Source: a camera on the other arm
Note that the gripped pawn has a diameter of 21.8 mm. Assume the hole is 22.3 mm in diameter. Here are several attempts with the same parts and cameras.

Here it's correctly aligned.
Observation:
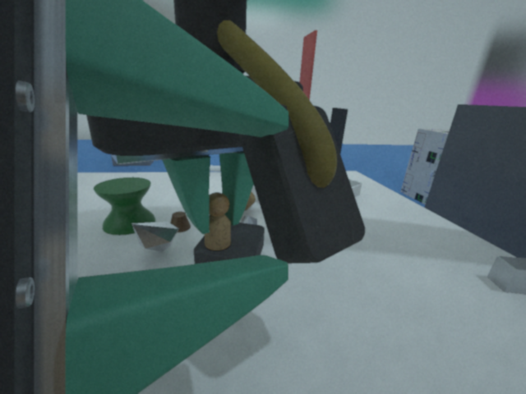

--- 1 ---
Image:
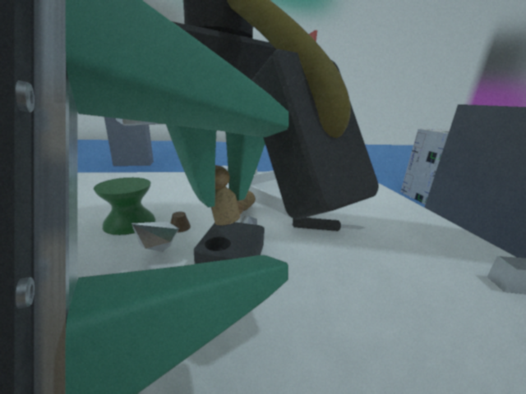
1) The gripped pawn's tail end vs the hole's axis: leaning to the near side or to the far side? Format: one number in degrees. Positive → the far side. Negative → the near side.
8
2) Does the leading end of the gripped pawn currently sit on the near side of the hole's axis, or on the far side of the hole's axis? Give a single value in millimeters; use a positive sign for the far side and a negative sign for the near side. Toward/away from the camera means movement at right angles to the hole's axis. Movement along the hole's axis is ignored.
1.6
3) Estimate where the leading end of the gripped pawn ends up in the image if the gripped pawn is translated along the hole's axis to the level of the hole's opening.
(227, 242)
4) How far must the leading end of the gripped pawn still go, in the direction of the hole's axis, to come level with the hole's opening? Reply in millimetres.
21.7 mm

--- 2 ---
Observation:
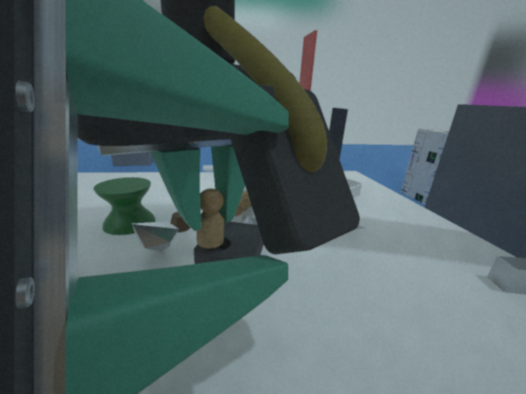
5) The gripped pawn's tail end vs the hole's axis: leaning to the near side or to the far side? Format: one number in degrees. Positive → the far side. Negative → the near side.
-1
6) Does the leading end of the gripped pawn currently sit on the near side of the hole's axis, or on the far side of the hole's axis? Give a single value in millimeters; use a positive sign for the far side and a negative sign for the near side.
-3.3
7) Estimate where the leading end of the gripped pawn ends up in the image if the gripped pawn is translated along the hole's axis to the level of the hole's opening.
(210, 246)
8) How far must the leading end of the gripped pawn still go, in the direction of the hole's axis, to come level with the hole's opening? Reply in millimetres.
5.2 mm

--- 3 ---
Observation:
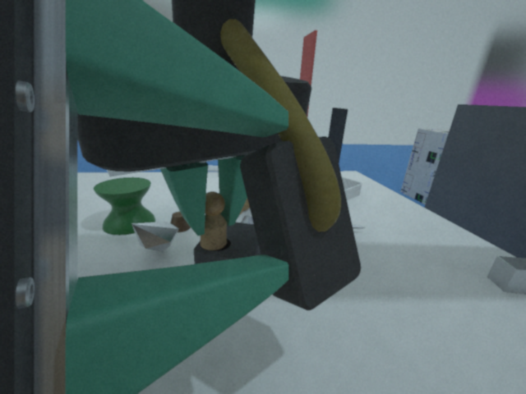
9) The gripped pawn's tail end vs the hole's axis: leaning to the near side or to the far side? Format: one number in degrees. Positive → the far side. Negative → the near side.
1
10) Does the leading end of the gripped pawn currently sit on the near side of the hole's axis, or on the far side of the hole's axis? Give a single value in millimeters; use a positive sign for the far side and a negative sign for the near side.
-0.5
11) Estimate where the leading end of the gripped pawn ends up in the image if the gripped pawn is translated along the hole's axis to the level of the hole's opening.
(213, 244)
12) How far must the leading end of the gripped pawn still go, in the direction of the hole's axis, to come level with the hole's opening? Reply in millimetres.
1.0 mm

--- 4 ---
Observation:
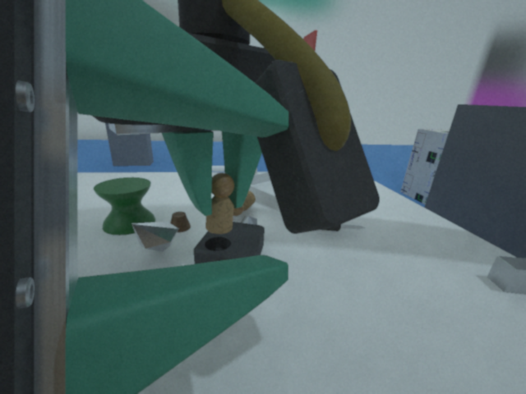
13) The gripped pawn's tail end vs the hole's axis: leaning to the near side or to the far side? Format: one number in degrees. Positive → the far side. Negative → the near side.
2
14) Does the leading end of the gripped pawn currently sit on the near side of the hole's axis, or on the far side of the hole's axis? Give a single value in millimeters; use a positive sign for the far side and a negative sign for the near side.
-2.1
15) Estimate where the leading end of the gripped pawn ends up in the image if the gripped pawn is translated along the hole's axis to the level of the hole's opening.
(219, 244)
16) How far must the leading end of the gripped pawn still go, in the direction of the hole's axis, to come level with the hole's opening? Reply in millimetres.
16.5 mm

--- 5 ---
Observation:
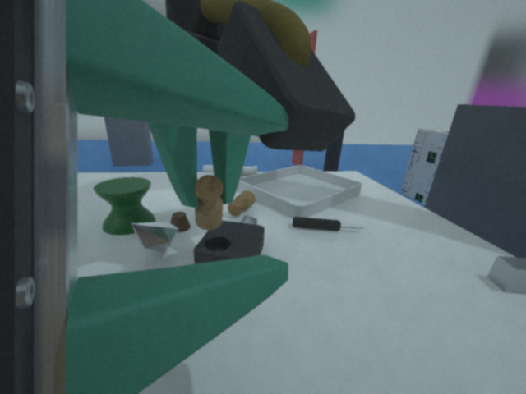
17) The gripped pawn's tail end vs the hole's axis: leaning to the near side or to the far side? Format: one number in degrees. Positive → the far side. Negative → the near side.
-25
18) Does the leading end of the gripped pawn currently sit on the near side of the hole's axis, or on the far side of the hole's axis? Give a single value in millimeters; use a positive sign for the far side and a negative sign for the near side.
1.7
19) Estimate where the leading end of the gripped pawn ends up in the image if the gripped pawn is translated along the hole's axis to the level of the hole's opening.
(209, 243)
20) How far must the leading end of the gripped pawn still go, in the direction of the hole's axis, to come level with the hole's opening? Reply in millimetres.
22.6 mm
